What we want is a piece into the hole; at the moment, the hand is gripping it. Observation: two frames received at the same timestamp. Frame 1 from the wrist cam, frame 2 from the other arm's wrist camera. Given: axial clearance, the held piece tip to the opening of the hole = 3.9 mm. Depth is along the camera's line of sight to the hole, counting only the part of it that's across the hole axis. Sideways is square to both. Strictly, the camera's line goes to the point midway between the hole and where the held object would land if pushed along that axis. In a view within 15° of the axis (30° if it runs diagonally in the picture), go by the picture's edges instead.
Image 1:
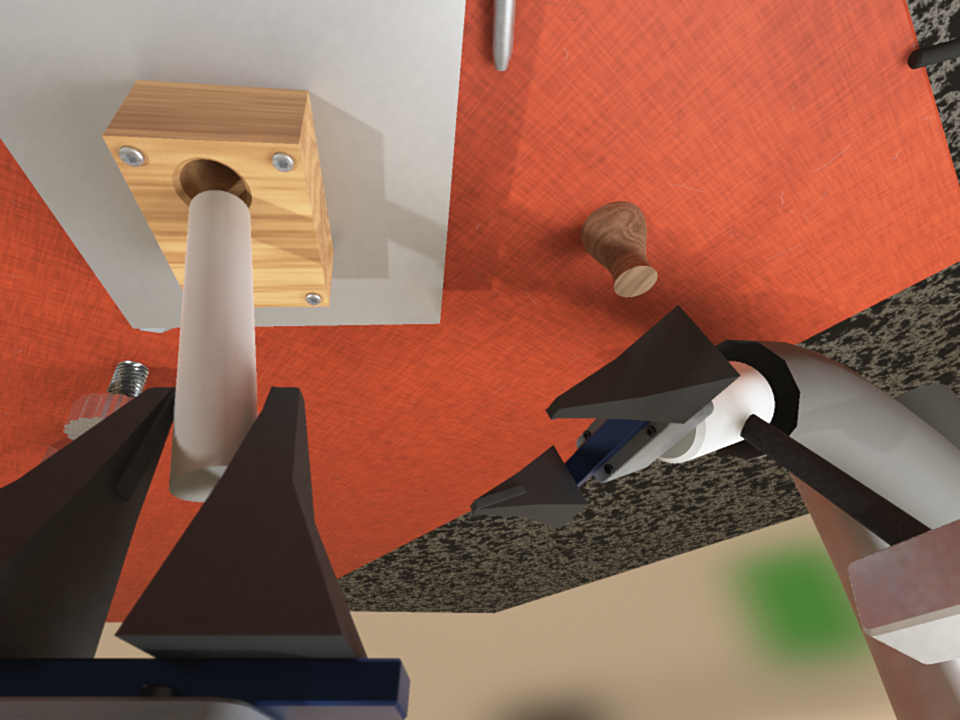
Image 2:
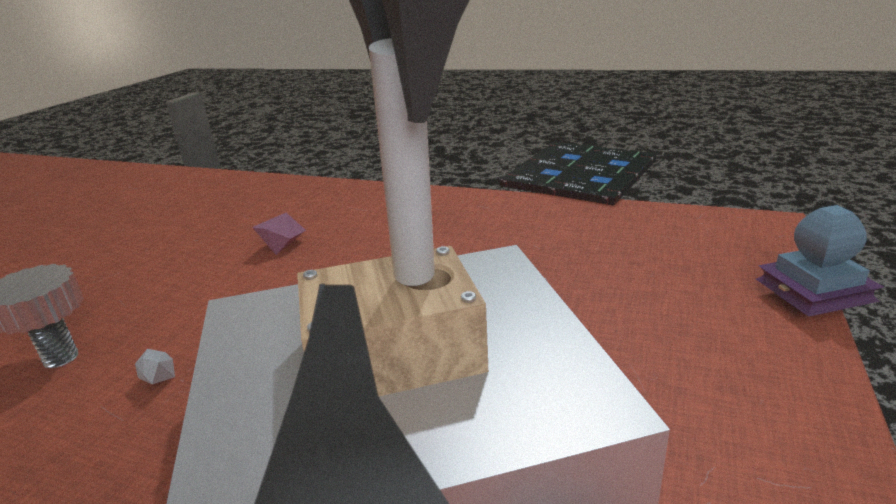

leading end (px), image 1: (220, 213)
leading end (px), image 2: (414, 272)
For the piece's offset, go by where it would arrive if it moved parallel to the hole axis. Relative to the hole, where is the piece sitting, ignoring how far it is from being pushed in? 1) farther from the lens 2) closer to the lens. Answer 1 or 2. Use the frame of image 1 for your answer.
1
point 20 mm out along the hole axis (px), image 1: (199, 230)
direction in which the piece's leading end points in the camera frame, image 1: [-0.28, -0.79, 0.54]
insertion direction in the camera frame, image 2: [0.06, 0.88, 0.46]
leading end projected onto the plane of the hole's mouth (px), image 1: (222, 206)
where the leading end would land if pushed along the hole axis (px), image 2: (414, 280)
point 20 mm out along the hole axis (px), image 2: (424, 234)
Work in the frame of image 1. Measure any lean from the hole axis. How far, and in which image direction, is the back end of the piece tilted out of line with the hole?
8° to the right
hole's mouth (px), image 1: (213, 190)
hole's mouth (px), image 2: (428, 276)
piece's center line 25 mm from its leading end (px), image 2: (410, 223)
